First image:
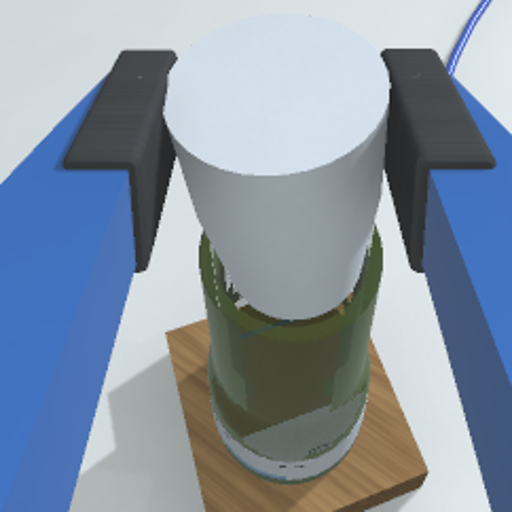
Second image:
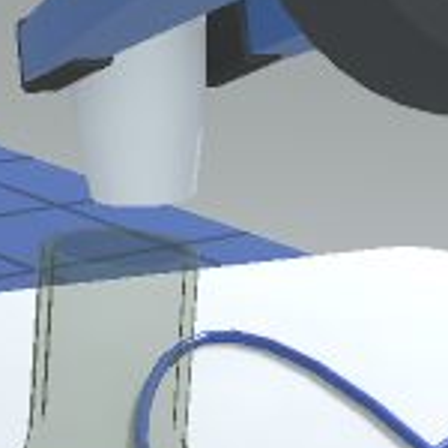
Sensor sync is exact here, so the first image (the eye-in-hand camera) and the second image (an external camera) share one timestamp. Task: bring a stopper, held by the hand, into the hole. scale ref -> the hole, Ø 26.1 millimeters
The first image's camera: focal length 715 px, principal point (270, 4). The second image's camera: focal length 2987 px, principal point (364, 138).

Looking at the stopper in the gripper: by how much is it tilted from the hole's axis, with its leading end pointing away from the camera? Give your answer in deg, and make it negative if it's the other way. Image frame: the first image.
-4
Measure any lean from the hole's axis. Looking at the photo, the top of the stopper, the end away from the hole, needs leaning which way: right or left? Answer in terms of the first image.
right
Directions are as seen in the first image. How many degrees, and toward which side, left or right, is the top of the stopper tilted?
5 degrees, left
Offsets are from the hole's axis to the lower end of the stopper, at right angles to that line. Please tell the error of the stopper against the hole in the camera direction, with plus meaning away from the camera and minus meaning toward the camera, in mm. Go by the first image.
-8.0 mm
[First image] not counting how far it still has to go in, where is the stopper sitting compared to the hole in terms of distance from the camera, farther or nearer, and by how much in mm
nearer, 8.0 mm
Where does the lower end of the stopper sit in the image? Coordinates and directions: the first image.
(295, 256)
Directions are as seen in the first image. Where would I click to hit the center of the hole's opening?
(290, 248)
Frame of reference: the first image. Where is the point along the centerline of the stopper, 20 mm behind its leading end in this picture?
(284, 167)
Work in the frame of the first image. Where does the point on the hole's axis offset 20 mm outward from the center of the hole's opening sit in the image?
(292, 180)
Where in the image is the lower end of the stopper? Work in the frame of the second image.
(142, 195)
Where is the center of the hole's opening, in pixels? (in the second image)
(120, 247)
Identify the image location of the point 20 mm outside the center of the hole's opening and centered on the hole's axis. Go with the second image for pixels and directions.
(126, 146)
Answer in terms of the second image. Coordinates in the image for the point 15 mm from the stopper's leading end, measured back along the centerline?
(139, 116)
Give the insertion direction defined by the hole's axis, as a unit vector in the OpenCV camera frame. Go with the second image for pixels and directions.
[-0.08, 0.97, 0.23]
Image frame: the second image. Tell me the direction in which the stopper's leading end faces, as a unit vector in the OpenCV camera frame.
[0.02, 0.98, 0.20]
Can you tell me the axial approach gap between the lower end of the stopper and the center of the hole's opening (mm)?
12.6
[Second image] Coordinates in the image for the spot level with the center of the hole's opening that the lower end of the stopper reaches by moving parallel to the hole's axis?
(138, 259)
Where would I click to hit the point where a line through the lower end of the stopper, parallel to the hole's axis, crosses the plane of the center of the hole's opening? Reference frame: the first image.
(294, 295)
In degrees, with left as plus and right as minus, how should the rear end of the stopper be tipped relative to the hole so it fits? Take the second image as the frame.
-6°
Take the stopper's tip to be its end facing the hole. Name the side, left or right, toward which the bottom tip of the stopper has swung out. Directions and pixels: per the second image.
right
